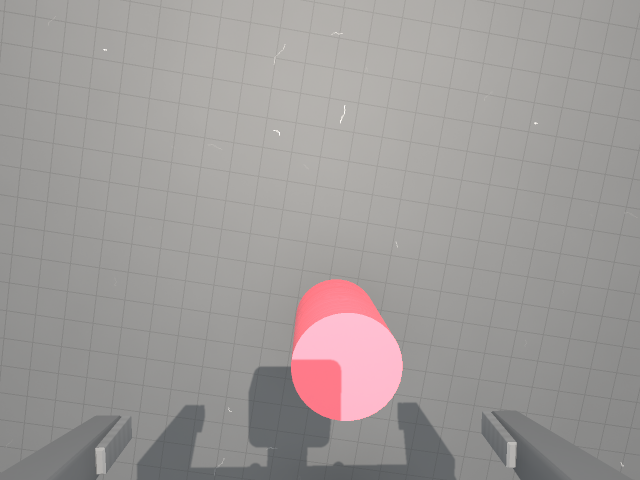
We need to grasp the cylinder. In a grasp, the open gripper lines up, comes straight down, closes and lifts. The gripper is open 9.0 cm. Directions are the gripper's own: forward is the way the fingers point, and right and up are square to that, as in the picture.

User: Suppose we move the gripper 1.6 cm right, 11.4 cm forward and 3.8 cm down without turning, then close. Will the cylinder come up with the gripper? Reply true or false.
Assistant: false

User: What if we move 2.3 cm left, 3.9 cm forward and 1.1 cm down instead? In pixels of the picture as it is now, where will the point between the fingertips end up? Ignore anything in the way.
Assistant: [240, 397]

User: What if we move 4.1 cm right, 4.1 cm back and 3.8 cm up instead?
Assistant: [559, 320]

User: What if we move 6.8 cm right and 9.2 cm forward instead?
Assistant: [454, 323]

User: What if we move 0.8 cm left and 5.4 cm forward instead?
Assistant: [285, 351]

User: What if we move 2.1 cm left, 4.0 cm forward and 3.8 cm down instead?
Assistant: [250, 471]

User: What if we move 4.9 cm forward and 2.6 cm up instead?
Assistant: [308, 286]
